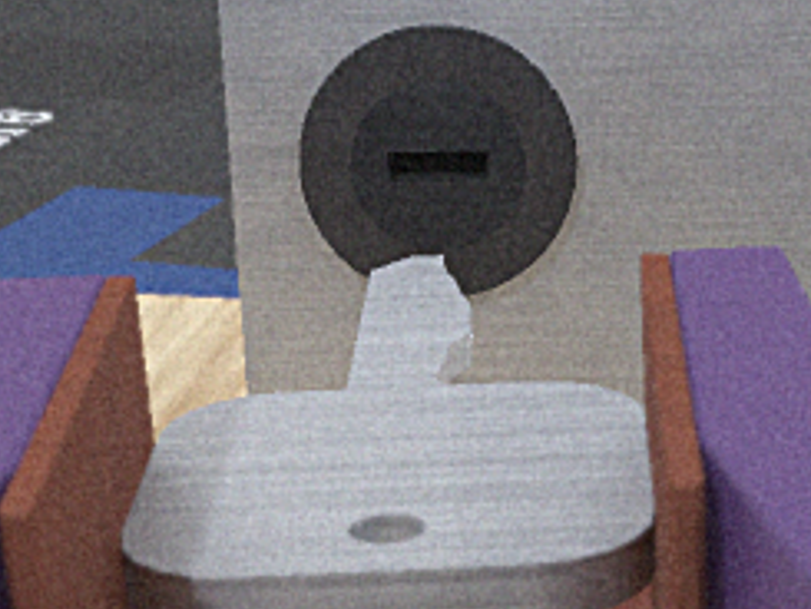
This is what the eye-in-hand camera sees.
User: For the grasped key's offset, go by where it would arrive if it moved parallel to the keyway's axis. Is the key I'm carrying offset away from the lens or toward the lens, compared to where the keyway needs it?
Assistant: It's offset away from the lens.
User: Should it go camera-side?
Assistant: Yes.
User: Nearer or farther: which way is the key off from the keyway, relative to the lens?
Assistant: Farther
